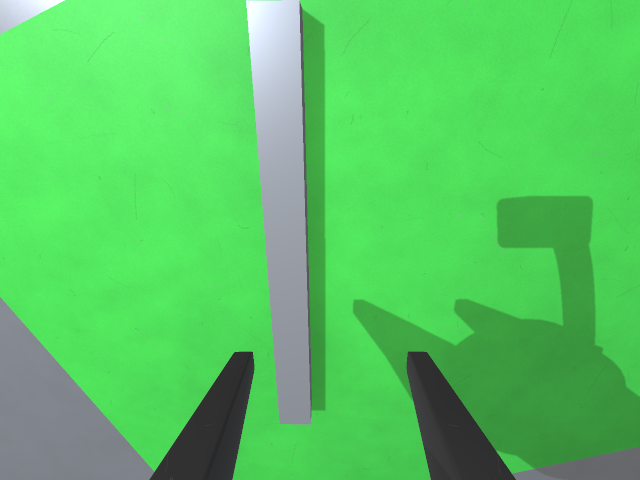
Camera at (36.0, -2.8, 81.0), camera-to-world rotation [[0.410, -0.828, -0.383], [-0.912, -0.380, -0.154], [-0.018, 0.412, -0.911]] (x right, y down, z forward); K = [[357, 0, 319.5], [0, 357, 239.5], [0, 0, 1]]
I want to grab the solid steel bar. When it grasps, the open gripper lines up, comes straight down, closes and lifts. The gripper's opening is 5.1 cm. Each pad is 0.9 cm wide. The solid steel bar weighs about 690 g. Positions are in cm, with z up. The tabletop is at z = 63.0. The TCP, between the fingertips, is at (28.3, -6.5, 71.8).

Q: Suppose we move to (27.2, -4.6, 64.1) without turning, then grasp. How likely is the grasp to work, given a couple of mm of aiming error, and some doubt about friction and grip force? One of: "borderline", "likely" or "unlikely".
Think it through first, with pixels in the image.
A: Open fingertips: (240, 259) and (335, 258)
Their height above the table: 1.1 cm
Way in: clear.
The fingers overlap it by 0.8 cm from their tips.
Width at the pads: 1.9 cm
Once gripped, the pads press on it head-on.
Weight: about 690 g
Center of mass: (288, 258), 0.0 cm horizontally from the middle of where it's gripped
The pads can hold that.
Answer: likely
